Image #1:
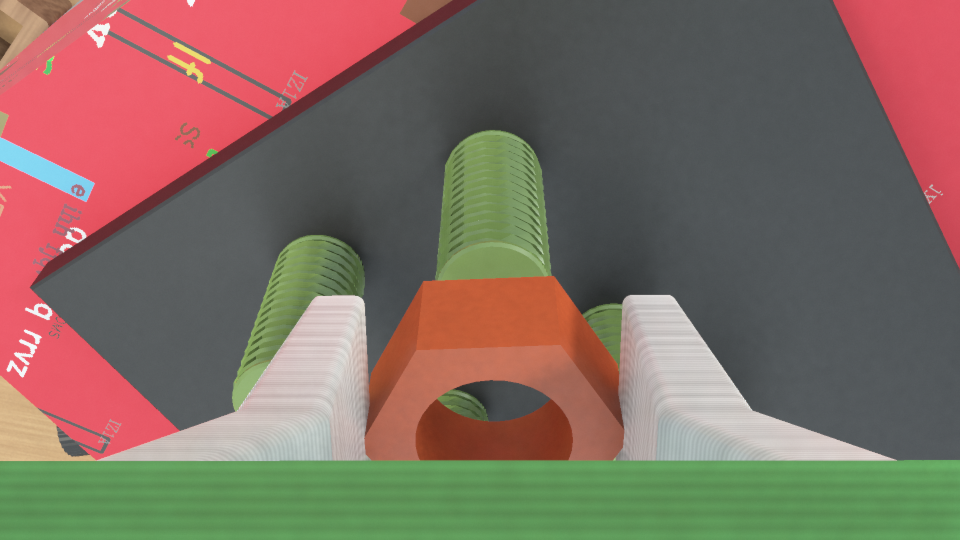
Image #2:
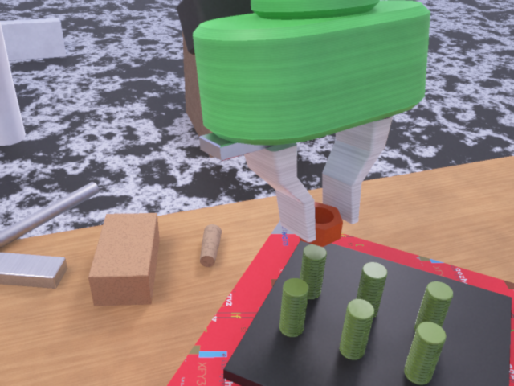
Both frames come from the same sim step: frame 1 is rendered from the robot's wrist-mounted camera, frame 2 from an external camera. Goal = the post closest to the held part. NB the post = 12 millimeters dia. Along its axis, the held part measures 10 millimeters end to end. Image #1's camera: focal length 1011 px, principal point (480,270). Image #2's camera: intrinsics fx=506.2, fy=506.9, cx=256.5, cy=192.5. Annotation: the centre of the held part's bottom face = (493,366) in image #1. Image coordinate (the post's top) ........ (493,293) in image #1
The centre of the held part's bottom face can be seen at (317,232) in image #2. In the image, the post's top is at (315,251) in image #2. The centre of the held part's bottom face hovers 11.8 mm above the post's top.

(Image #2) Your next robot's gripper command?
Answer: It's lined up and straight, so guide it straight on.
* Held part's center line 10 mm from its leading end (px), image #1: (493,440)
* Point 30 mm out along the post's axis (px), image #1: (494,512)
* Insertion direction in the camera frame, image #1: [0.01, -0.53, 0.85]
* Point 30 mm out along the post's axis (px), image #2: (321,201)
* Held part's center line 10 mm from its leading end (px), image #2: (319,215)
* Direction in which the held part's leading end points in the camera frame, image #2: [-0.04, 0.83, 0.56]
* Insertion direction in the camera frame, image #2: [-0.04, 0.83, 0.56]
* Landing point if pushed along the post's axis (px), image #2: (315,251)
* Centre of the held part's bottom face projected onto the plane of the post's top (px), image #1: (493,294)
